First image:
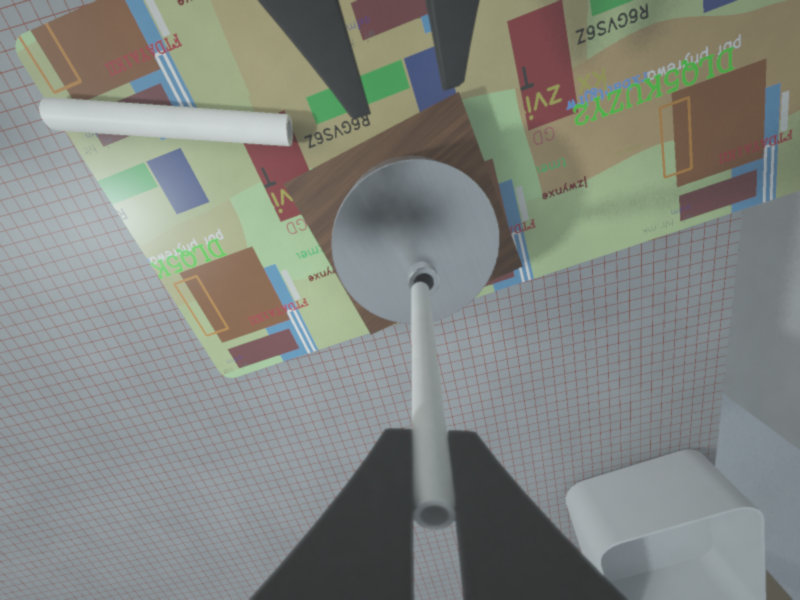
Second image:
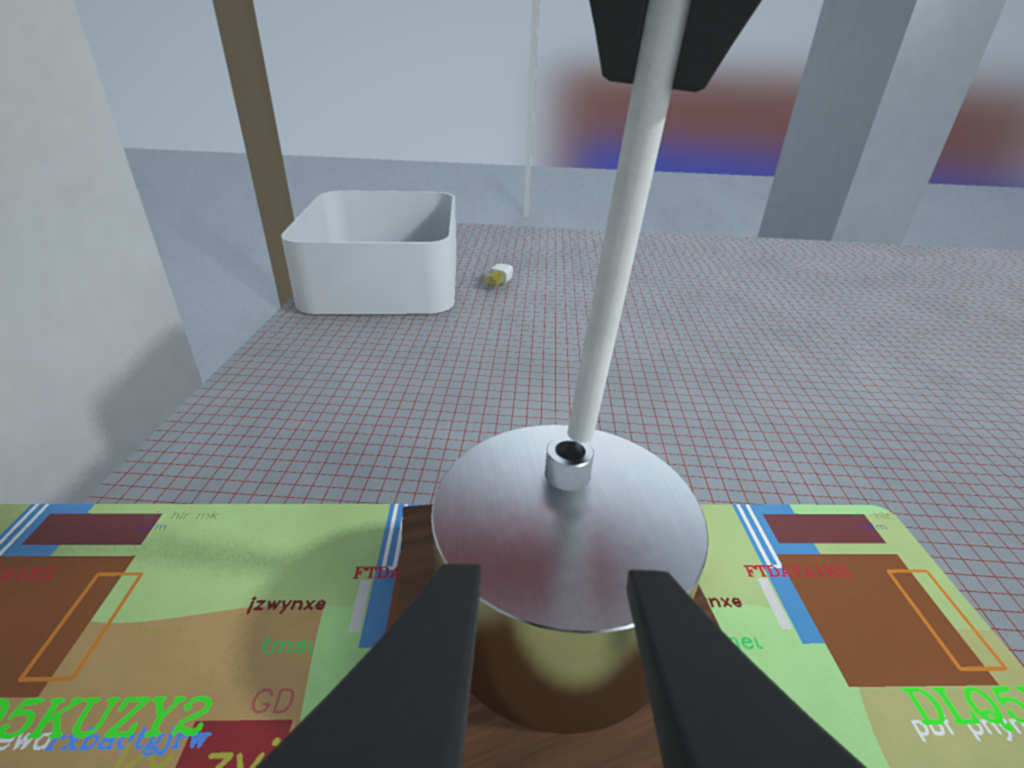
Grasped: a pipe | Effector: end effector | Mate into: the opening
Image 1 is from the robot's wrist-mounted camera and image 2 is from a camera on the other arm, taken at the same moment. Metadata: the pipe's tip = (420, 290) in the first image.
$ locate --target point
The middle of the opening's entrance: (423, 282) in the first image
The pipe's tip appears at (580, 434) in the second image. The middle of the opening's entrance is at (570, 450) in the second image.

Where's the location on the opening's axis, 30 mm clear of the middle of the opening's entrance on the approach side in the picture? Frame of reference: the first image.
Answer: (431, 308)

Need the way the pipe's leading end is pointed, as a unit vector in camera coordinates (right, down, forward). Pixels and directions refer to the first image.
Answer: [0.03, -0.38, 0.92]

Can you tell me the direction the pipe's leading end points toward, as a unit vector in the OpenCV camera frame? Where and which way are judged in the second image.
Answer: [-0.09, 0.83, 0.56]

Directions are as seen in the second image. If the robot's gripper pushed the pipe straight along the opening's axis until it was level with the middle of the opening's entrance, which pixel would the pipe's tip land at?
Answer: (578, 448)

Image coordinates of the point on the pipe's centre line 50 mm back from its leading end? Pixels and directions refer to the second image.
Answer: (611, 283)

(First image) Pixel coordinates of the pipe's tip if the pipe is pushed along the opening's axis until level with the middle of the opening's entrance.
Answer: (419, 286)

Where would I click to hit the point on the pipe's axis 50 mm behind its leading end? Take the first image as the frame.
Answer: (423, 343)

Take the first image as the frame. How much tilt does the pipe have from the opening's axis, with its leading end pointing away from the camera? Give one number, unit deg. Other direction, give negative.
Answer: 1

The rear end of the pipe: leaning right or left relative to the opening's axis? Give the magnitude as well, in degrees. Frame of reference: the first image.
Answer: Left, 4°

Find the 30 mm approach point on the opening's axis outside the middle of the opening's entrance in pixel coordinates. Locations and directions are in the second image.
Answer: (579, 367)
